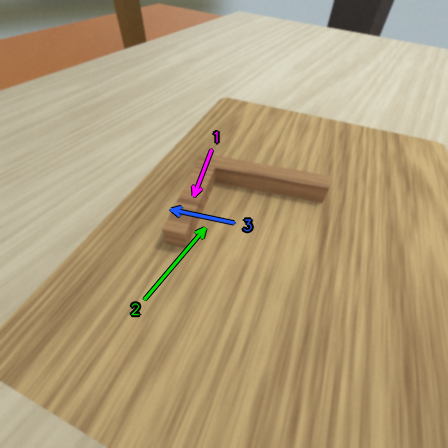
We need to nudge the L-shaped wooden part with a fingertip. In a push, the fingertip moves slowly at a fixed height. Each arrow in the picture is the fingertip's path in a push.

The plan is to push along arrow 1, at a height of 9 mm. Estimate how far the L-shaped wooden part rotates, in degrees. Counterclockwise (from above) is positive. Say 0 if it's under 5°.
36
